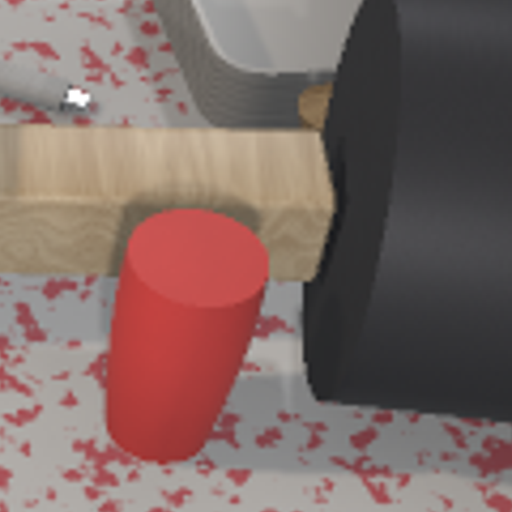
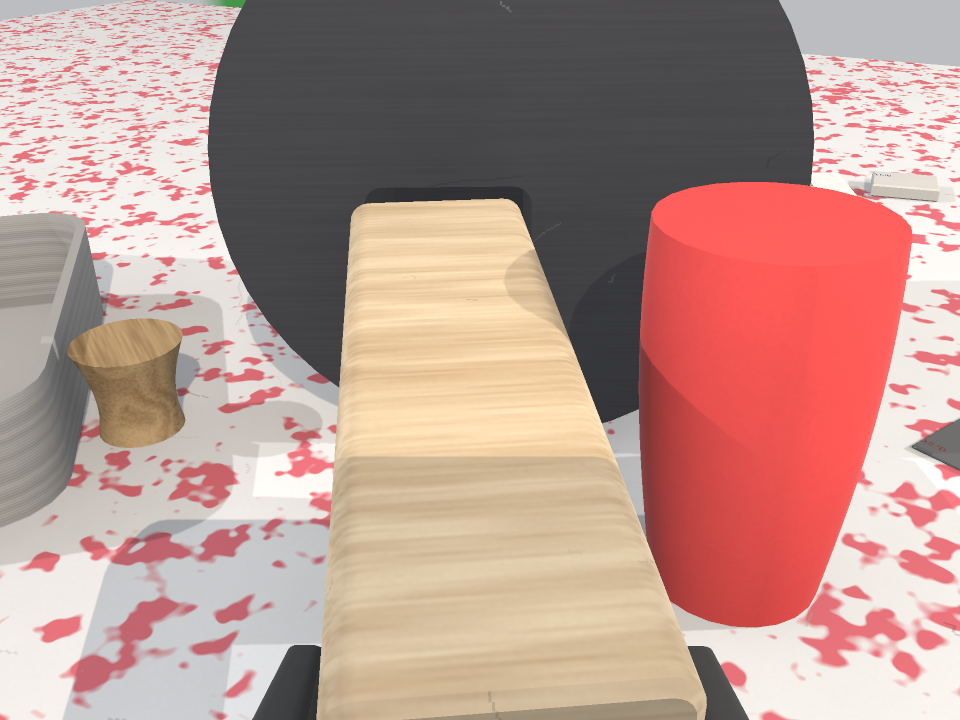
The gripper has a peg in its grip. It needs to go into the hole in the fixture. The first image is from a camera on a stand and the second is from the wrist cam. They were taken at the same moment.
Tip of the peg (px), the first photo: (317, 206)
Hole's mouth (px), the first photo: (331, 210)
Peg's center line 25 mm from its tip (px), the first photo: (233, 204)
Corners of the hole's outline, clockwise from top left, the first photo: (342, 129), (347, 206), (321, 291), (317, 214)
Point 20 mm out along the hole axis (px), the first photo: (264, 203)
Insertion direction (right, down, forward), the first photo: [0.99, 0.12, -0.07]
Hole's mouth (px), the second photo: (449, 266)
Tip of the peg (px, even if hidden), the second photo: (437, 277)
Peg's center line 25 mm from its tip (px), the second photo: (445, 332)
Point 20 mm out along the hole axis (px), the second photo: (445, 305)
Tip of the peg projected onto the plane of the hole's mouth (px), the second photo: (438, 270)
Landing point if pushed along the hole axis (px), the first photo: (330, 208)
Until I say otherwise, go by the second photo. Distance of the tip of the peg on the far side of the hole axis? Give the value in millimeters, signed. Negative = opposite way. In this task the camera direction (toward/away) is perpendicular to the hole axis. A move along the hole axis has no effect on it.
1.3
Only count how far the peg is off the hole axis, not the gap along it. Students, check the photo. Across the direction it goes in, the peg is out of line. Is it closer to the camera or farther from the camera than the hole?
Farther
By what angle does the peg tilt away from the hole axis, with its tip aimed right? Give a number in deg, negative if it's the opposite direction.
-6.1
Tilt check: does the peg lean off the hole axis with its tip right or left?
Left
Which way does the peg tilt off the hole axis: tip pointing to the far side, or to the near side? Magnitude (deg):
0.1 deg to the near side
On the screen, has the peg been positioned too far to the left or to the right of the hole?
It has been positioned too far to the left.
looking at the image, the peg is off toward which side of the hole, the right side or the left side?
the left side
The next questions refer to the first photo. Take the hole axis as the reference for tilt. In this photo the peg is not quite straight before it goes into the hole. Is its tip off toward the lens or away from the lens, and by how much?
Away from the lens, 3.9°
